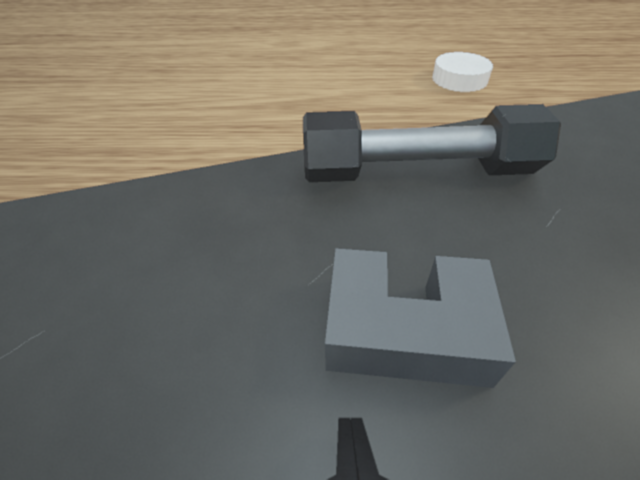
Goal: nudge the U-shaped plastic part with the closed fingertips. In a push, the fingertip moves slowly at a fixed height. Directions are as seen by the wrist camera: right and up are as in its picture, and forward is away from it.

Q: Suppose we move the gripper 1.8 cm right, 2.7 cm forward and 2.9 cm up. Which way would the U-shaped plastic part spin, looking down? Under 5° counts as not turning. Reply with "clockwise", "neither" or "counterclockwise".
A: clockwise

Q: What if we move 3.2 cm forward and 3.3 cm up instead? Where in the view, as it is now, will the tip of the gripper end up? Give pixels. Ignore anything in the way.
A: (345, 335)

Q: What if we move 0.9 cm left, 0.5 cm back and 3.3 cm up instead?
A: (328, 359)

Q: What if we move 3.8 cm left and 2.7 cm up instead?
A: (261, 370)
